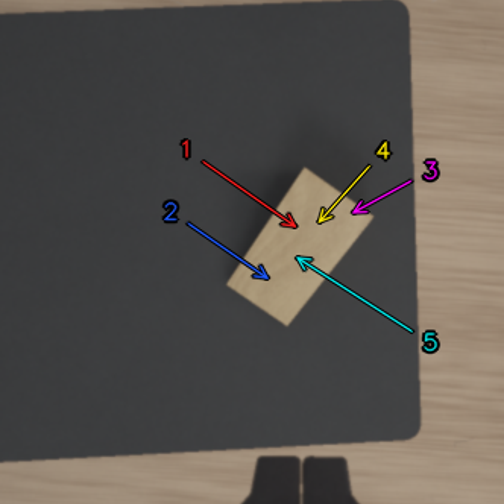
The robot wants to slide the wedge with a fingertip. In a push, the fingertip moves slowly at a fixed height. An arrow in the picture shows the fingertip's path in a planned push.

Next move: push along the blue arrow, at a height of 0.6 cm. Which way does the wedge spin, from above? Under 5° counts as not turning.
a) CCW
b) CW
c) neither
a
